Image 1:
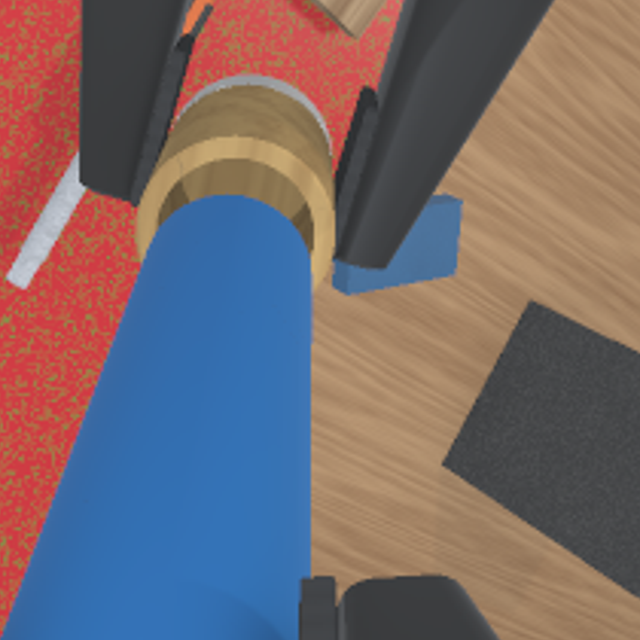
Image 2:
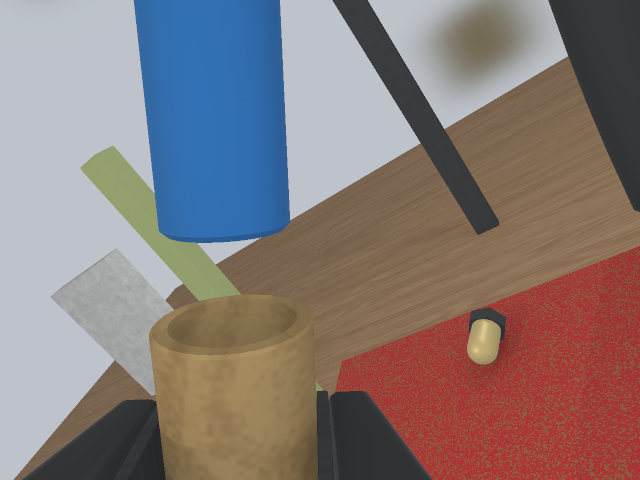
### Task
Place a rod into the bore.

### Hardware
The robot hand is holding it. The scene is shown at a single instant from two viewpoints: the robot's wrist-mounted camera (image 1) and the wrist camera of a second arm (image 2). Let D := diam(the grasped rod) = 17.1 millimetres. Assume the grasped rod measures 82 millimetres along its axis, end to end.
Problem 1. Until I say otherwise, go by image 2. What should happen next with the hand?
It's lined up and straight, so push it straight in.
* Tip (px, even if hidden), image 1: (228, 272)
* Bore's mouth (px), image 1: (235, 234)
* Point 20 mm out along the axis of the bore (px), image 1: (223, 297)
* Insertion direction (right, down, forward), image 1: [-0.02, -0.20, 0.98]
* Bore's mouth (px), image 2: (233, 319)
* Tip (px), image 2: (226, 230)
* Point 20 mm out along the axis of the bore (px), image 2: (222, 176)
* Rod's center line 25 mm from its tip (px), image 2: (211, 30)
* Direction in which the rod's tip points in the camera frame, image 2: [0.03, 0.98, 0.21]
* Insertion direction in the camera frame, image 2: [0.03, 0.98, 0.21]
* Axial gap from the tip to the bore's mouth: 13 mm
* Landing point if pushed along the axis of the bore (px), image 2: (233, 319)
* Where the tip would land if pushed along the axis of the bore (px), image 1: (235, 234)
